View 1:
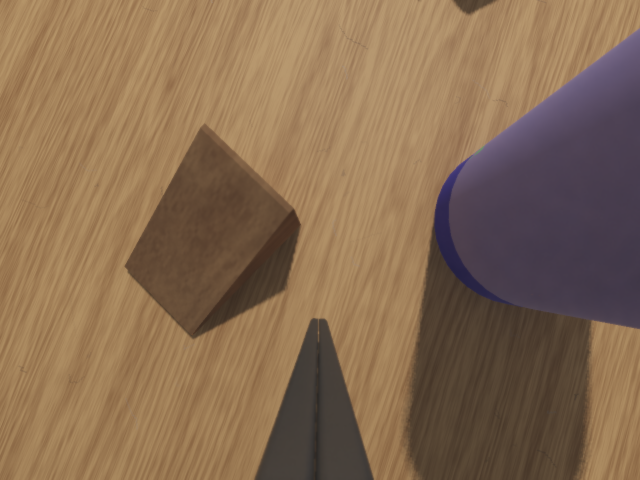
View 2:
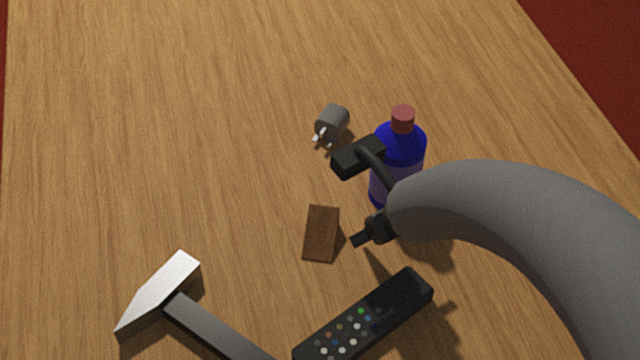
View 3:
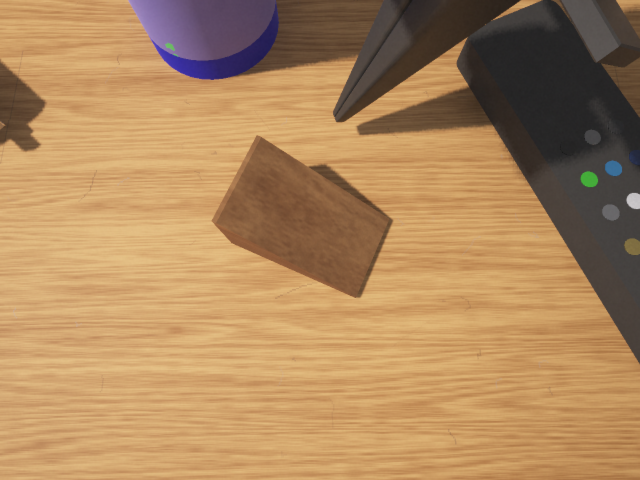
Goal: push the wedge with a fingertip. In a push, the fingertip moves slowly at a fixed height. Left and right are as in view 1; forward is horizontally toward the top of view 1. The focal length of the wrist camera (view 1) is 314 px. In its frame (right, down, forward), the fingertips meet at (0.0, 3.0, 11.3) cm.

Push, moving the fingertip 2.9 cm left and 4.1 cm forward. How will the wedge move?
It slides, and turns counterclockwise by about 25° (seen from above).

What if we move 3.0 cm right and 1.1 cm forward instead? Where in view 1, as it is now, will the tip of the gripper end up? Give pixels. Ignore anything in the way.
(400, 291)
